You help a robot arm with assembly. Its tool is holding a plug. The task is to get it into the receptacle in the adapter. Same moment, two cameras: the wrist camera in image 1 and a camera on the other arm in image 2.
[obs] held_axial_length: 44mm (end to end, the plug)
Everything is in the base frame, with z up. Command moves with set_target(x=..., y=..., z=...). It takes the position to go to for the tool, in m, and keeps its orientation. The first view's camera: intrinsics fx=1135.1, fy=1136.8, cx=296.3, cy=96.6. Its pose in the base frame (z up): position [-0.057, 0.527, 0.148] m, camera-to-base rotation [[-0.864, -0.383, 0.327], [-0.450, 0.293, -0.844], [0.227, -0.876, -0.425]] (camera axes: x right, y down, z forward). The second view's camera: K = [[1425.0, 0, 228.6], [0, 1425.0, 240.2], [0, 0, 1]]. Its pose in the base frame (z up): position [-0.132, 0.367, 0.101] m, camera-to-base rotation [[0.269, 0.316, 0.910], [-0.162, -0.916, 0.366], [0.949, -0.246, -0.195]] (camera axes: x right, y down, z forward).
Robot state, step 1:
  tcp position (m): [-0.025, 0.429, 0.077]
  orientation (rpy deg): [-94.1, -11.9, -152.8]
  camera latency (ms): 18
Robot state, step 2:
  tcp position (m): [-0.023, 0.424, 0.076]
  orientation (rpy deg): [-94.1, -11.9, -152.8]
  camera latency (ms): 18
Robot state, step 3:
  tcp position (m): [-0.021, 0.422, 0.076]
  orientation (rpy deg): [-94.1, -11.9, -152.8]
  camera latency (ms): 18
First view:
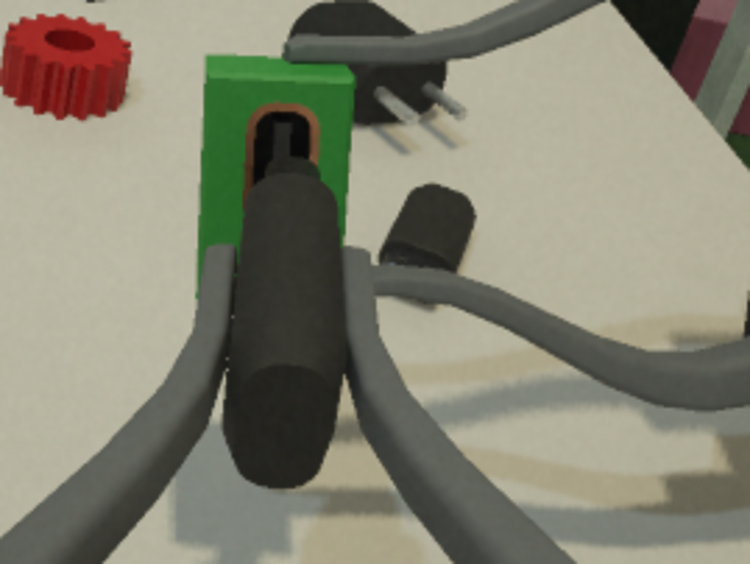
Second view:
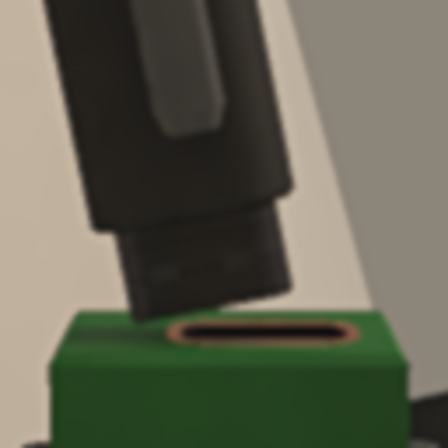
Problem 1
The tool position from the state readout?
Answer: [-0.021, 0.422, 0.076]
